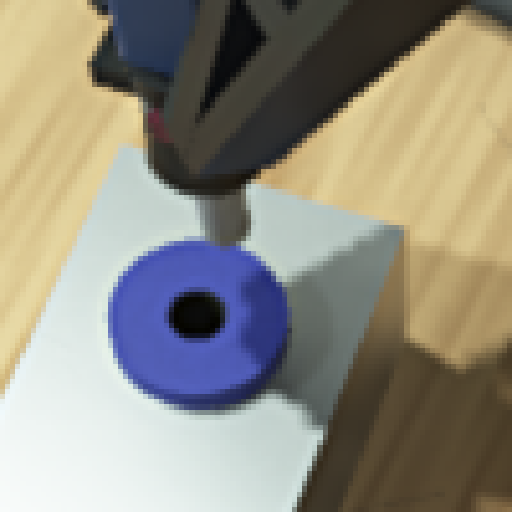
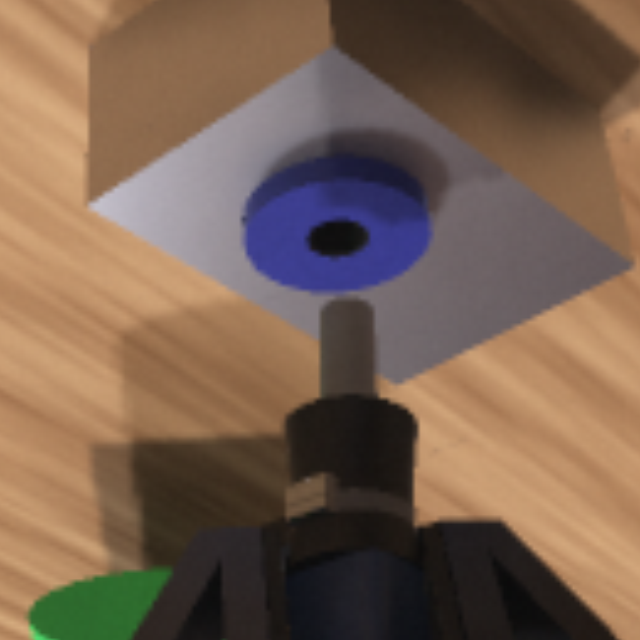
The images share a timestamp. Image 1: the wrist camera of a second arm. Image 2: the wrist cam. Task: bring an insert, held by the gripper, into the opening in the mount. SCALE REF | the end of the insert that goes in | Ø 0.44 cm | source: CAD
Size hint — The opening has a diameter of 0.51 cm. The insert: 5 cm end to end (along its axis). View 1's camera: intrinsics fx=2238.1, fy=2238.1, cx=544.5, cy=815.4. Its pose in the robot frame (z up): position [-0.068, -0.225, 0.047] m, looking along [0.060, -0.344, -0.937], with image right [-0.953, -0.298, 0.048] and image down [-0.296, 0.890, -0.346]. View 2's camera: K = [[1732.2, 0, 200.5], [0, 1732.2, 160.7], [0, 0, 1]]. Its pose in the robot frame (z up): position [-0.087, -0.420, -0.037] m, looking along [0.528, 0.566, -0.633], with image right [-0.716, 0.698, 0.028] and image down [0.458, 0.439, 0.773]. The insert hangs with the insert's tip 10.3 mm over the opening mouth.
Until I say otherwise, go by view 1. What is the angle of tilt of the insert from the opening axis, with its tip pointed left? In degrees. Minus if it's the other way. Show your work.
Tip at (226, 227)
20 mm back along its center line: (192, 66)
If it were straight, that would be at (204, 73)
The difference has a component of 11.1 px left
At about 12.99 px/mm, that's 11.1 / 12.99 = 0.9 mm
Its back end leans asin(0.9 / 20) = 3° that way, so its tip points right
Final answer: -3
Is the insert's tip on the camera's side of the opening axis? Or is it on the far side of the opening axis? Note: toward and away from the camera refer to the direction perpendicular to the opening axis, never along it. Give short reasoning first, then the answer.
View 1: tip at (226, 227), opening at (197, 315)
View 2: tip at (346, 311), opening at (337, 238)
Let g be the gap along the axis, d the offset away from view 1's camera, and s the offset to the right in view 1
s ≈ 3.7 mm
In view 1 it looks 6.9 mm out along the axis: 0.55 g + 0.84 d - 0.01 s = 6.9
In view 2 it looks 5.9 mm out along the axis: 0.8 g - 0.25 d - 0.54 s = 5.9
Solving: g = 10.3 mm, d = 1.5 mm
Final answer: Far side
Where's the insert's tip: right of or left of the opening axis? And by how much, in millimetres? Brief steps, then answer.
Tip at (226, 227), opening at (197, 315)
Gap along the axis ≈ 10.3 mm
Pushed straight in, it lands at (236, 295)
Its miss has a component of 41.5 px right
Scale that way ≈ 11.2 px/mm
Offset = 41.5 / 11.2 = 3.7 mm
Final answer: Right, 3.7 mm
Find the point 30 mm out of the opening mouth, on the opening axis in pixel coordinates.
(159, 98)
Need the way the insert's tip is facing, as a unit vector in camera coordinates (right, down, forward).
[0.00, 0.38, 0.93]
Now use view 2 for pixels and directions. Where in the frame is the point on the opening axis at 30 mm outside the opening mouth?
(368, 557)
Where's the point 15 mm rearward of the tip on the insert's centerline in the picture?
(351, 479)
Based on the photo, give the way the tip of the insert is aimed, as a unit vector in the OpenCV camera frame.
[0.03, -0.79, 0.61]
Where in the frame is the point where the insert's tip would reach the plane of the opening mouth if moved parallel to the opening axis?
(336, 210)
